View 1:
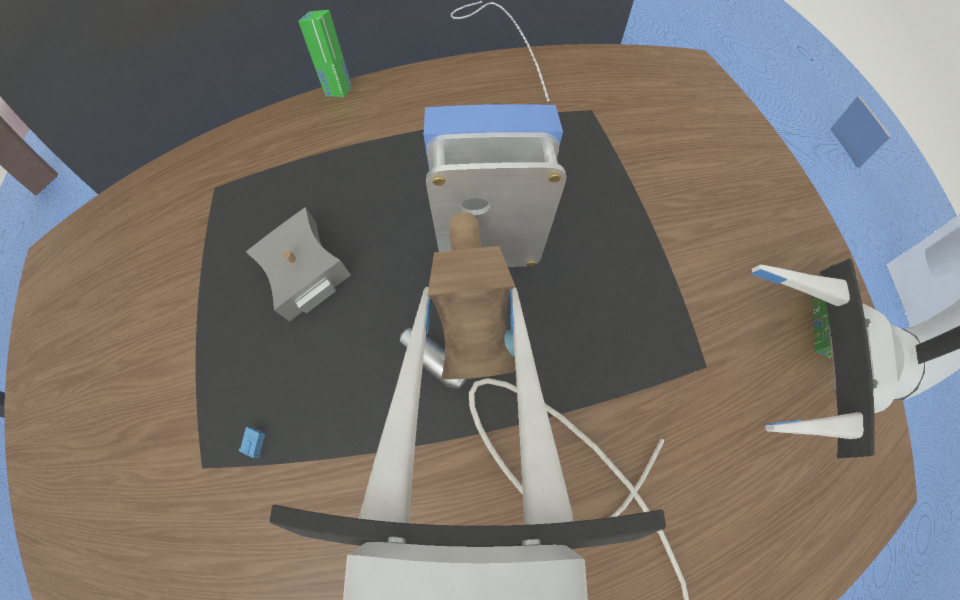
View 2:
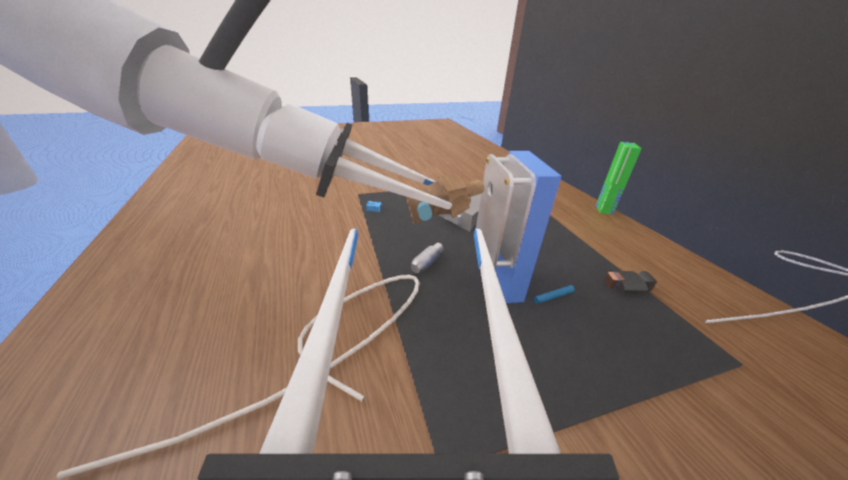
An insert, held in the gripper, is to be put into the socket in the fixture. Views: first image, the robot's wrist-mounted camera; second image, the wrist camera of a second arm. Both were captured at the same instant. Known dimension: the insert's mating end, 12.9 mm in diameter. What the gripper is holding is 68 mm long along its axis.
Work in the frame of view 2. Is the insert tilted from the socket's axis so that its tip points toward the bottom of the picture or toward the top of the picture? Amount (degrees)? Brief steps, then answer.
Tip at (482, 185)
50 mm back along its center line: (429, 201)
If it were straight, that would be at (427, 186)
The difference has a component of 14.6 px toward the bottom of the picture
At about 1.15 px/mm, that's 14.6 / 1.15 = 12.7 mm
Its tail end leans asin(12.7 / 50) = 15° that way, so its tip points toward the top of the picture
=> up, 15°
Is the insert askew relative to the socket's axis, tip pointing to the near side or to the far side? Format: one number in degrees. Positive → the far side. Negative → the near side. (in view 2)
-3
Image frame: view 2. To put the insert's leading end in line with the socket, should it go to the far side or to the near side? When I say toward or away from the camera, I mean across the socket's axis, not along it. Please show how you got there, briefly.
View 2: tip at (482, 185), socket at (490, 188)
View 1: tip at (462, 216), socket at (475, 207)
Let g be the gap along the axis, d the offset away from view 2's camera, and s the offset downward in view 2
s ≈ -2.8 mm
In view 2 it looks 6.5 mm out along the axis: 0.94 g + 0.34 d = 6.5
In view 1 it looks -5.7 mm across the axis (right is positive): -0.92 d + 0.39 s = -5.7
Solving: g = 5.1 mm, d = 5.0 mm
=> near side
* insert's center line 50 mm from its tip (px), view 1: (475, 330)
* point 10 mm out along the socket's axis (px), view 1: (476, 225)
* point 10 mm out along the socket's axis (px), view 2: (479, 189)
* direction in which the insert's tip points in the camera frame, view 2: [0.96, -0.28, 0.04]
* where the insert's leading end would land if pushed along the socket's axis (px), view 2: (488, 185)
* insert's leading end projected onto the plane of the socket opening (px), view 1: (462, 206)
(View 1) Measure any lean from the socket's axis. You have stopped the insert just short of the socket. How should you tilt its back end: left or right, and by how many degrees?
Left, 4°
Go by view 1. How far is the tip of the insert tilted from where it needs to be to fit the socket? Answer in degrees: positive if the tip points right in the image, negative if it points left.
-4°
